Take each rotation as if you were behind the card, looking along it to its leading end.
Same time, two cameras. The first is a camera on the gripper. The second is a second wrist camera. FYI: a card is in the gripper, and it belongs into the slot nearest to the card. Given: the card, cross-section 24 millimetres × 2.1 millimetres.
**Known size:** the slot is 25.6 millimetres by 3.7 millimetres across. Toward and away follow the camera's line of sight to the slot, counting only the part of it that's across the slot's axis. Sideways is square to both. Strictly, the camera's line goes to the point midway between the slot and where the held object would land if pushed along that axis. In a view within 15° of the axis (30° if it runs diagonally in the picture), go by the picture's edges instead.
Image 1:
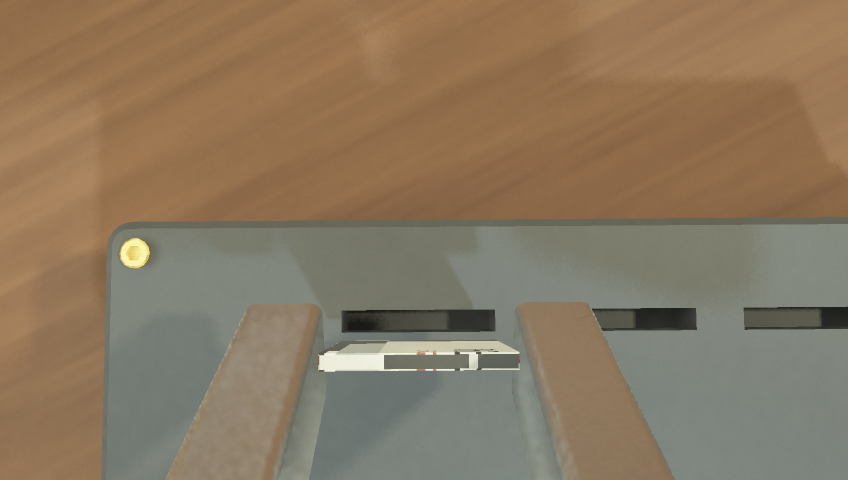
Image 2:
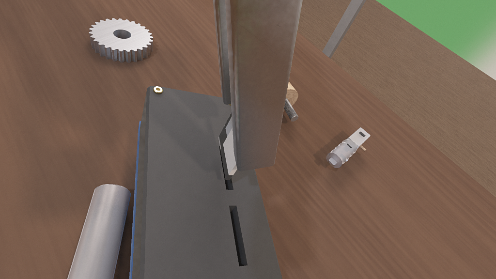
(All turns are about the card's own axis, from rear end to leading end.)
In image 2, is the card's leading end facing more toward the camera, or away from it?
away
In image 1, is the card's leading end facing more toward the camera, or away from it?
away
